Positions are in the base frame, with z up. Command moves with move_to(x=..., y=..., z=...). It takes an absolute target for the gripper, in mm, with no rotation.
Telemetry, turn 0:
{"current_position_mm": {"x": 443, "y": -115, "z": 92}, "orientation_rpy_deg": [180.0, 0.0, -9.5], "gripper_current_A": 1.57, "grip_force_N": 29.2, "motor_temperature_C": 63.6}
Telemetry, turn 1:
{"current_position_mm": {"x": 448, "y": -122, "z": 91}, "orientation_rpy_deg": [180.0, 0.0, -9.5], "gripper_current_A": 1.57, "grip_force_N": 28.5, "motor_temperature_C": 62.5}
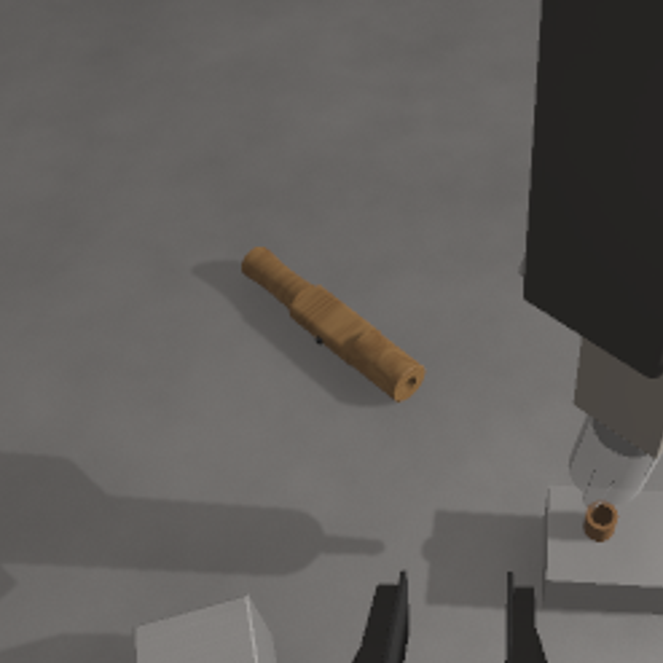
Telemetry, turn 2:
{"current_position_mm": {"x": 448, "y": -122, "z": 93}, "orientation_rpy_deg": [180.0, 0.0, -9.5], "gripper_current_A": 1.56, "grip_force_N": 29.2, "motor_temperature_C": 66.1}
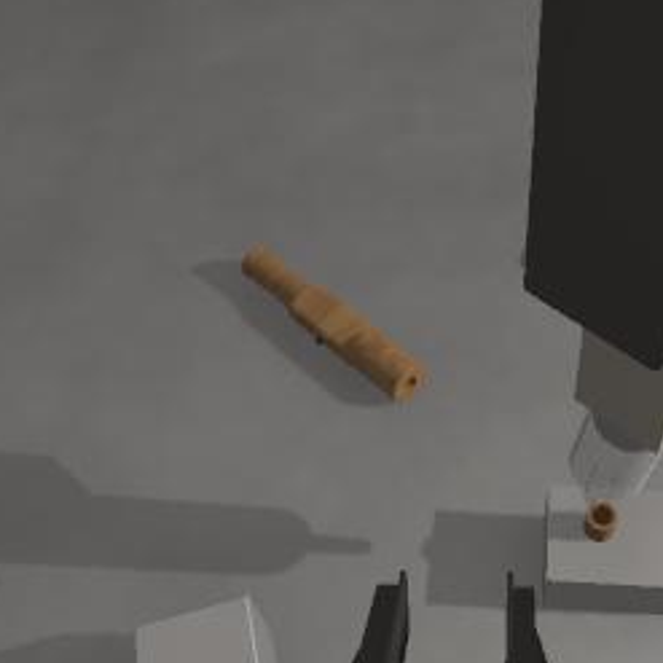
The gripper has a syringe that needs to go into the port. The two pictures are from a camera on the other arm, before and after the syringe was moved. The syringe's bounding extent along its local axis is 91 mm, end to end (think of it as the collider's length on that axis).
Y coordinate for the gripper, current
-122 mm

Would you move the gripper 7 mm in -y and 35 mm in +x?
move_to(x=483, y=-129, z=93)

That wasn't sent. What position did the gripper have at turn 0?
{"x": 443, "y": -115, "z": 92}

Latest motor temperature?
66.1 C
